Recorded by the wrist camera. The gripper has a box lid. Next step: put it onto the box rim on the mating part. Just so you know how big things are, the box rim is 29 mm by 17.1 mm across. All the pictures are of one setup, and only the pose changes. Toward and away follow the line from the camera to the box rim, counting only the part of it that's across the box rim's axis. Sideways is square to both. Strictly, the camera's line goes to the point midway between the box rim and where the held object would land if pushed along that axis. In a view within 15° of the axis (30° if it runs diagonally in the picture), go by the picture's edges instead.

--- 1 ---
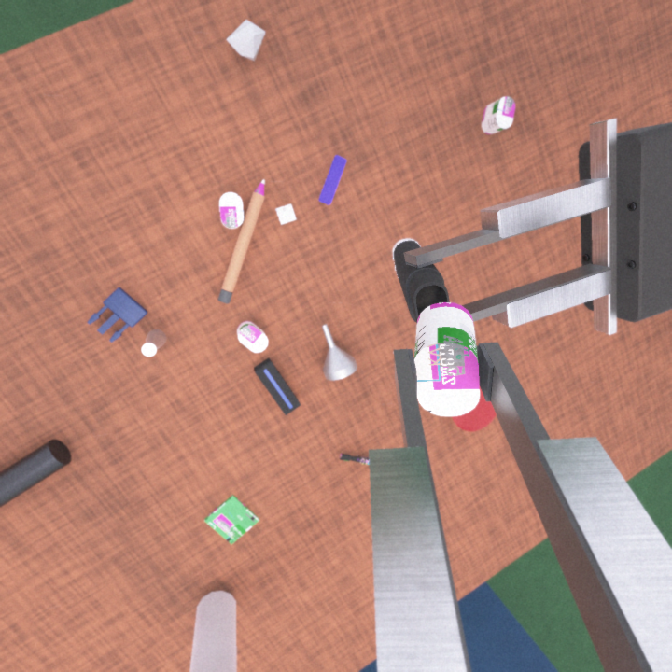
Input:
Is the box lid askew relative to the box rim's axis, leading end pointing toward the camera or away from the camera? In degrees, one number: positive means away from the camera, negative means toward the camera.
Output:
-6
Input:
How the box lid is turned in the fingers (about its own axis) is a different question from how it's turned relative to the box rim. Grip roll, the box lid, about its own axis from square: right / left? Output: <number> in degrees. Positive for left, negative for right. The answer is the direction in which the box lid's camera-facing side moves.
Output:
+5
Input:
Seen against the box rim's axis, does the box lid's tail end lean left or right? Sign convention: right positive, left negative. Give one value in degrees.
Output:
-13
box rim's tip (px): [433, 310]

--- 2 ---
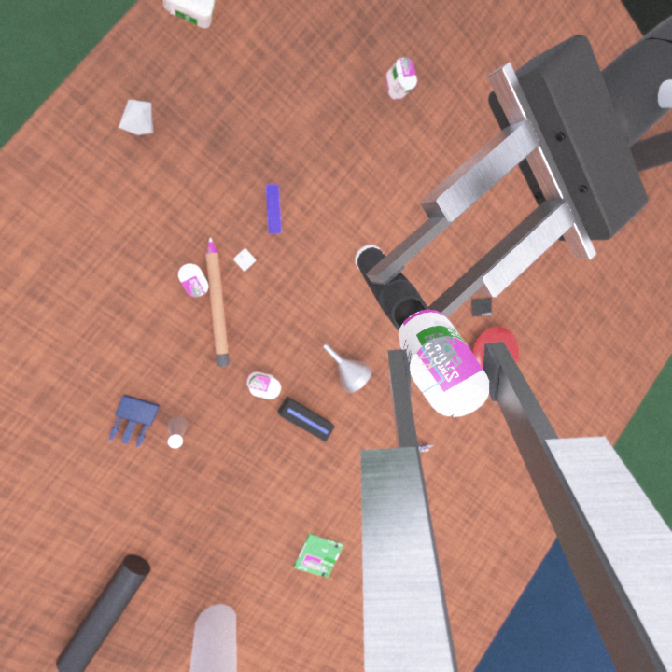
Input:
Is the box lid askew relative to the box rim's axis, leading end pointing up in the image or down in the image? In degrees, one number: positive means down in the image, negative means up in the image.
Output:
0
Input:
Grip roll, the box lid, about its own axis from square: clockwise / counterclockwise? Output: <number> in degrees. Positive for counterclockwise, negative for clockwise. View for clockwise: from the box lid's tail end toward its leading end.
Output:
+29
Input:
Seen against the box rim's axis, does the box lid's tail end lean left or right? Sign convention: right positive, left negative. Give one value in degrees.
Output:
-5
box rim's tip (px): [415, 321]

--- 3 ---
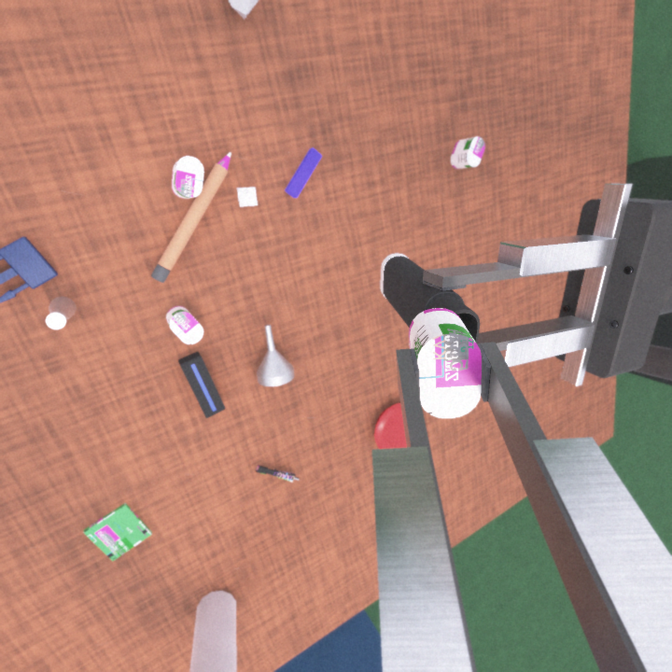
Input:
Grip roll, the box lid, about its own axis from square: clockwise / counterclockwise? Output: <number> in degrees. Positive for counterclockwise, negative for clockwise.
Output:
0
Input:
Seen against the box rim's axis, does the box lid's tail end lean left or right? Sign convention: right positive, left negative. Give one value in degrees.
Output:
-7
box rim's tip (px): [460, 339]

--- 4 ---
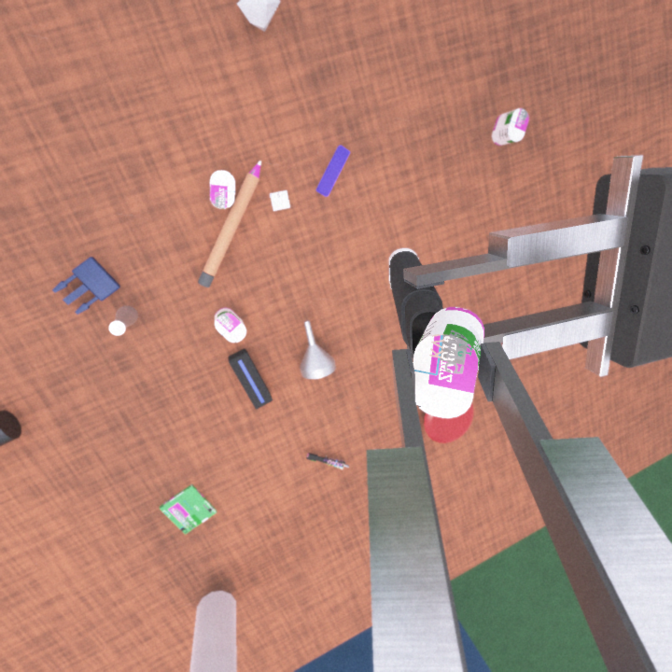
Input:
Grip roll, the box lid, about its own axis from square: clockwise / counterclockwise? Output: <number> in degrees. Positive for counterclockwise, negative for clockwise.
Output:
-8
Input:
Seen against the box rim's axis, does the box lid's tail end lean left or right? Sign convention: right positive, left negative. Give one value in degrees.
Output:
-18
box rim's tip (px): [428, 337]

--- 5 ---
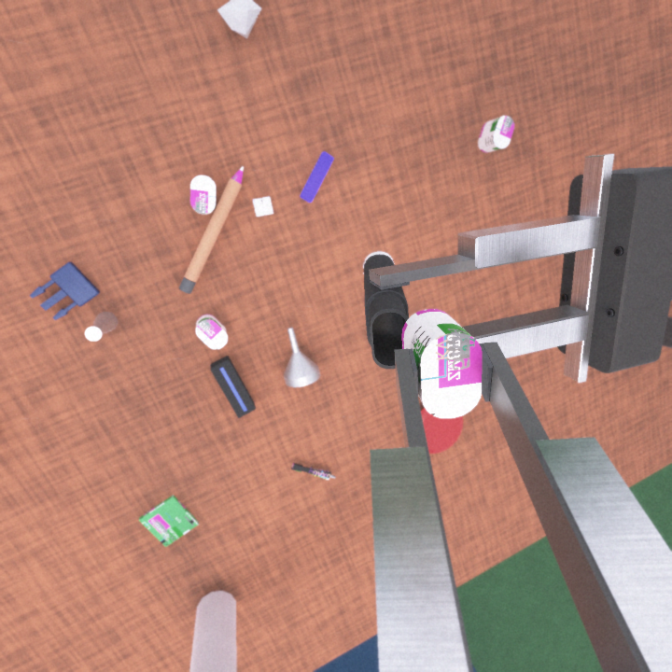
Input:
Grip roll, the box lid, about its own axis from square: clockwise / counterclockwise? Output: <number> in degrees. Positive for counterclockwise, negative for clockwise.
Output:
0
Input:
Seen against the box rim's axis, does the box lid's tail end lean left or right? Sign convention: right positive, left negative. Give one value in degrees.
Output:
+8
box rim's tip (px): [390, 339]

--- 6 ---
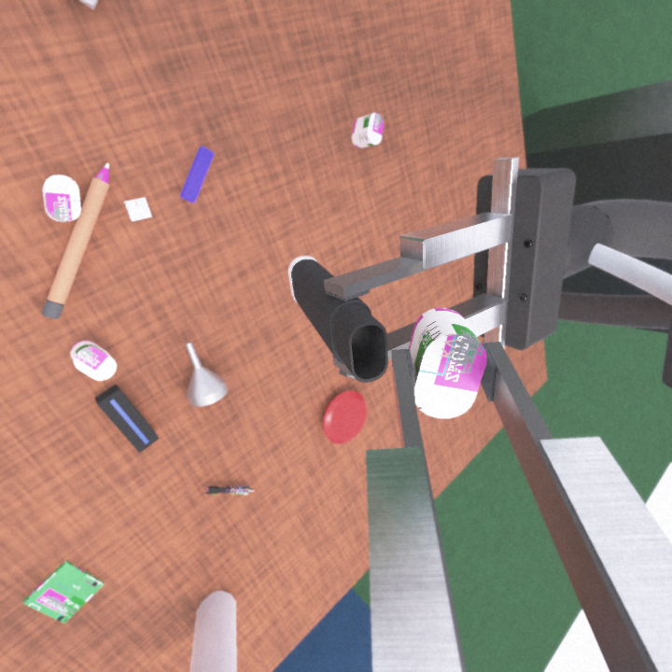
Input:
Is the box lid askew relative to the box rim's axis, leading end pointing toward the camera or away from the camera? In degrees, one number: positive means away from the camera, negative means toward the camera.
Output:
+15
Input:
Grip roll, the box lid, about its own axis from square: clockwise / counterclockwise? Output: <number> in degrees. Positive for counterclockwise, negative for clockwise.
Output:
-16
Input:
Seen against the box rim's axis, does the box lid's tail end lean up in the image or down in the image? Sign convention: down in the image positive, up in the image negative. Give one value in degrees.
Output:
+13
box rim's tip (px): [369, 352]

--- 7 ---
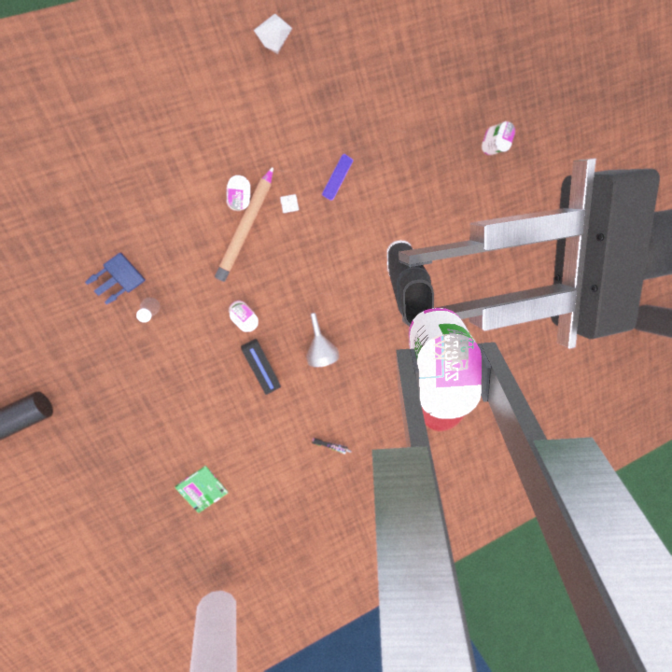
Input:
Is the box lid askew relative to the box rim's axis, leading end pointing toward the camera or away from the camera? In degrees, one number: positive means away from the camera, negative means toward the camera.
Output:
0
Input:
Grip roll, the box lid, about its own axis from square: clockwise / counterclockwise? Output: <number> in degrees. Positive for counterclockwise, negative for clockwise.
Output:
0
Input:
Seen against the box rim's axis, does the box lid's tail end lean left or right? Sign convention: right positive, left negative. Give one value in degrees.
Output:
0
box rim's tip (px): [418, 304]

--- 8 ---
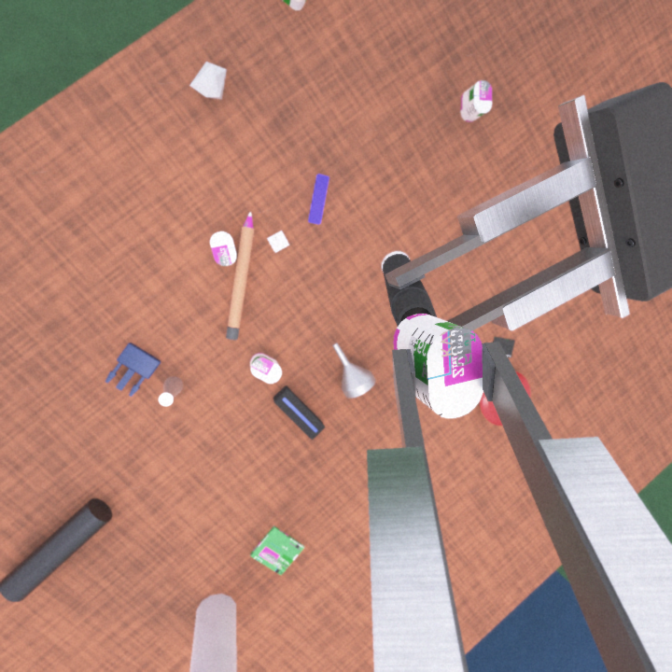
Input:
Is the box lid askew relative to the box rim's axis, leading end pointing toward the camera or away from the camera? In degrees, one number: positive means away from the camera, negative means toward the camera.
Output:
+1
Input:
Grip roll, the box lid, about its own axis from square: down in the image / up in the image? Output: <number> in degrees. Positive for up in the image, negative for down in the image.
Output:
-1
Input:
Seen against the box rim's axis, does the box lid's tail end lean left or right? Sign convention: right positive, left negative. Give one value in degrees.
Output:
+21
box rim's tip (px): [420, 332]
